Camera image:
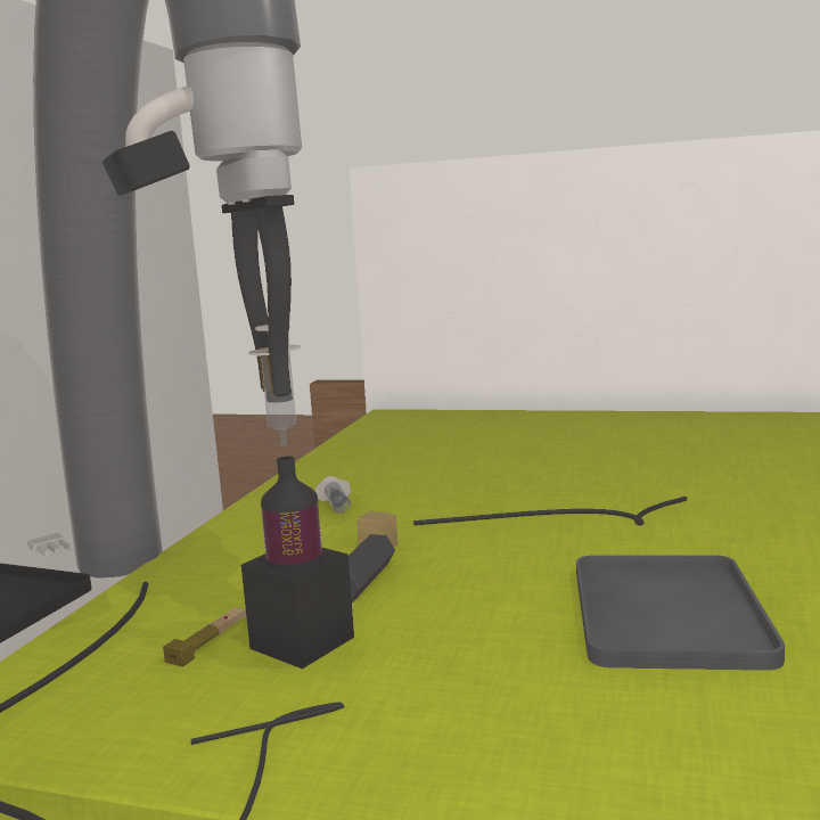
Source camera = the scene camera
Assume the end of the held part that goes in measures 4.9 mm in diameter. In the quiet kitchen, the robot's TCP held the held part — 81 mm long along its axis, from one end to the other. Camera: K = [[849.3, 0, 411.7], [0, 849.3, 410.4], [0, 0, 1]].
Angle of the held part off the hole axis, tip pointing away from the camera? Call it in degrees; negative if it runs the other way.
0
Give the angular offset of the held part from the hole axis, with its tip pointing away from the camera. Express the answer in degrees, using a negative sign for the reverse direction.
0
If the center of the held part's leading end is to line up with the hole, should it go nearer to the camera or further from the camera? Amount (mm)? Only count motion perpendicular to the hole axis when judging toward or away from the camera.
Hard to tell from this view: somewhere between 6.0 mm nearer and 7.0 mm further. A closer look or another angle would help.
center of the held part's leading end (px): [284, 446]
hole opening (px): [285, 458]
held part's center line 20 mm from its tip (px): [281, 417]
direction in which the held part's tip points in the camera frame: [0.06, 0.98, 0.21]
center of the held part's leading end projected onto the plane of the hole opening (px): [285, 458]
